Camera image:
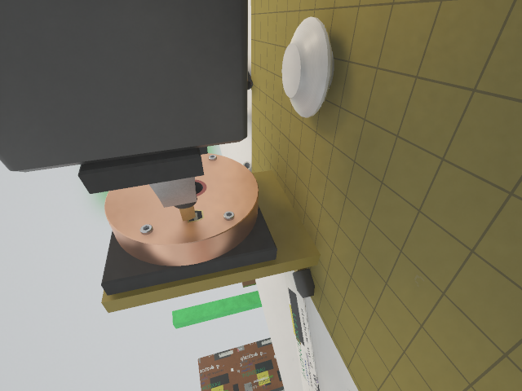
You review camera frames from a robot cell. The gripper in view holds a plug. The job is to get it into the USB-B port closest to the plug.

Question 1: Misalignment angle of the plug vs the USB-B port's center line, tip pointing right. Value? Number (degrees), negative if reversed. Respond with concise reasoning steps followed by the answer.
Tip at (188, 214)
10 mm back along its center line: (185, 203)
If it were straight, that would be at (186, 201)
The difference has a component of 0.8 px left
At about 1.91 px/mm, that's 0.8 / 1.91 = 0.4 mm
Its back end leans asin(0.4 / 10) = 2° that way, so its tip points right
Answer: 2
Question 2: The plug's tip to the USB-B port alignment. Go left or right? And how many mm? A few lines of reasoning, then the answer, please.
Tip at (188, 214), USB-B port at (195, 215)
Gap along the axis ≈ 1.1 mm
Pushed straight in, it lands at (189, 216)
Its miss has a component of 6.4 px left
Scale that way ≈ 1.8 px/mm
Offset = 6.4 / 1.8 = 3.6 mm
Answer: 3.6 mm right
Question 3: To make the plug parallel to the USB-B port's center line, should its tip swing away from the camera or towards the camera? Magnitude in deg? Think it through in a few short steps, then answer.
Tip at (188, 214)
10 mm back along its center line: (185, 203)
If it were straight, that would be at (186, 201)
The difference has a component of 1.5 px towards the camera
At about 1.16 px/mm, that's 1.5 / 1.16 = 1.3 mm
Its back end leans asin(1.3 / 10) = 7° that way, so its tip points away from the camera
Answer: 7° towards
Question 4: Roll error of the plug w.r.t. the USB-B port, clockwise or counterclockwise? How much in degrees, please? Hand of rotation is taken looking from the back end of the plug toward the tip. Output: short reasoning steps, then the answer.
Across its tip, its midline runs from (182, 216) to (195, 213)
Matched to the USB-B port, that would run from (182, 215) to (195, 213)
So it's rolled about 1° counterclockwise
Answer: 1° counterclockwise
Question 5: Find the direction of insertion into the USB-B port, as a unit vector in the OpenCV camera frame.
[-0.04, 0.77, 0.63]
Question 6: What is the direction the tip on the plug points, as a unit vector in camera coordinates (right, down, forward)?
[-0.04, 0.68, 0.73]
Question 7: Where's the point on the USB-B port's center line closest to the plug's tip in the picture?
(195, 214)
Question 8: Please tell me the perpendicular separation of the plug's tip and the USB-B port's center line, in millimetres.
3.6
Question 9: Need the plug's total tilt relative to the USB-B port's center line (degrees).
8
